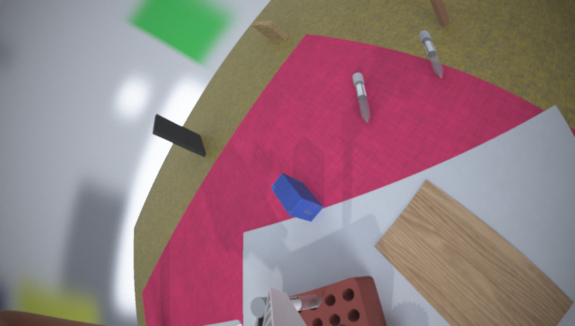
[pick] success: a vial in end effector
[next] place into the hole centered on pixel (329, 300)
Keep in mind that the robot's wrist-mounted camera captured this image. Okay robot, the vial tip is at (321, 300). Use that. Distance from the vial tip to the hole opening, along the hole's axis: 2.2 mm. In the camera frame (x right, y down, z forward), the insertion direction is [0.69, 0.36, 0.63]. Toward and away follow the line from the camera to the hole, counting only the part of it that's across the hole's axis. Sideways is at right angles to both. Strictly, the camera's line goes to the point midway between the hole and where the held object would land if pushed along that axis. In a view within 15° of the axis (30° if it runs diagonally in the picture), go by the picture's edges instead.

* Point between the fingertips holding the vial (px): (272, 302)
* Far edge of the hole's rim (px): (324, 301)
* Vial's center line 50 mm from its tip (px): (286, 305)
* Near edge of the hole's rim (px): (335, 299)
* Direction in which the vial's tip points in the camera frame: [0.62, 0.39, 0.68]
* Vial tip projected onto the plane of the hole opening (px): (322, 299)
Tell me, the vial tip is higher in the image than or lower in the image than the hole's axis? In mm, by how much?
Higher, 1.4 mm
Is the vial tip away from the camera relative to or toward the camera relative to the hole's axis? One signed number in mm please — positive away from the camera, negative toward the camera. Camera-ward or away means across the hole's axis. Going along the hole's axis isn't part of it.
7.7
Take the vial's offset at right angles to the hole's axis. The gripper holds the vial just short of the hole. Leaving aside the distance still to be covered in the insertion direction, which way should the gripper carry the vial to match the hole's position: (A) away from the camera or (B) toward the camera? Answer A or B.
B
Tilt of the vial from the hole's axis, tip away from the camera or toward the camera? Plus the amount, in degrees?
Away, 4.6 degrees
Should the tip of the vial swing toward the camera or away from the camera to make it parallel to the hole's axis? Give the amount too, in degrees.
Toward, 4.6 degrees
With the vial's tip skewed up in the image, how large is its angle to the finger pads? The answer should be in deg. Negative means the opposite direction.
-2.8
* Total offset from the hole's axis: 7.8 mm
